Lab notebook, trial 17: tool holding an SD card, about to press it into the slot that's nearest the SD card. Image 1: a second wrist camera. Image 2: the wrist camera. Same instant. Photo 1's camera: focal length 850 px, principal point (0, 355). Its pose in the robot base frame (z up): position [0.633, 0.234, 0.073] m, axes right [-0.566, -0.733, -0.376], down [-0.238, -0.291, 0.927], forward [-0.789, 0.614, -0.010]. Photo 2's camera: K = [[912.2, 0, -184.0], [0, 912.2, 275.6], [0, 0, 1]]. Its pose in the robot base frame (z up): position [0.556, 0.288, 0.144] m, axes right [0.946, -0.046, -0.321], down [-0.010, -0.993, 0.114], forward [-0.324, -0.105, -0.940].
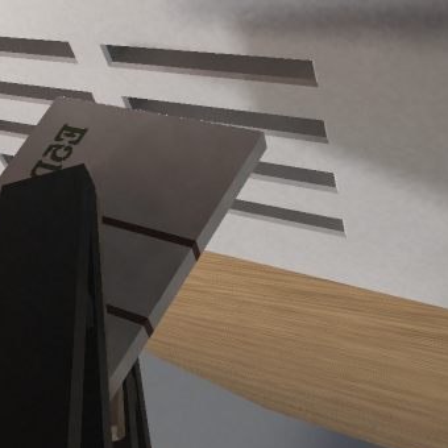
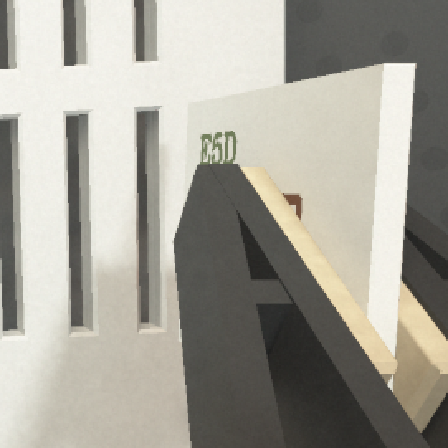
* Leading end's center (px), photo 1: (155, 118)
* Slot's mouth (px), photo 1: (200, 64)
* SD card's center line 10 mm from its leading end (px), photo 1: (105, 192)
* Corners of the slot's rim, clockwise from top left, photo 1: (103, 47), (310, 63), (313, 83), (110, 64)
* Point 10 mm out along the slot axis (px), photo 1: (153, 133)
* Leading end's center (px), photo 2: (192, 223)
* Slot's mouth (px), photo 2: (150, 221)
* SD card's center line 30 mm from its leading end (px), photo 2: (371, 244)
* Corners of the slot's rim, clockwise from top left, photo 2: (137, 111), (159, 109), (163, 328), (141, 329)
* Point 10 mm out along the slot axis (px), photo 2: (186, 225)
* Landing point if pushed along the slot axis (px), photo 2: (159, 220)
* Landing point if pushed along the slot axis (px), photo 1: (197, 56)

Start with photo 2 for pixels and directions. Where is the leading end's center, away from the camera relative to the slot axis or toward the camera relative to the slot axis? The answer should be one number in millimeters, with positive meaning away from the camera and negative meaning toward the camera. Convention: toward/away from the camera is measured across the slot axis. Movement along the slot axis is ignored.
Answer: 1

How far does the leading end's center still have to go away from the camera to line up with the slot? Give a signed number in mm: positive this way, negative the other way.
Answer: -1

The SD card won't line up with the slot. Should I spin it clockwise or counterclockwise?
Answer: Spin it 3° counterclockwise.

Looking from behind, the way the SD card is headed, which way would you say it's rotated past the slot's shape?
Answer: Clockwise.

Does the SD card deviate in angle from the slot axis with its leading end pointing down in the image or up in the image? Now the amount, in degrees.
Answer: 0 degrees

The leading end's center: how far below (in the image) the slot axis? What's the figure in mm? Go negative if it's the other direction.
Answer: 0

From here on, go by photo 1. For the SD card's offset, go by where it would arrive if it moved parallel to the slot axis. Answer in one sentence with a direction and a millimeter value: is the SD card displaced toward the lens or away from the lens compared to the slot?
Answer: It is displaced 1 mm toward the lens.
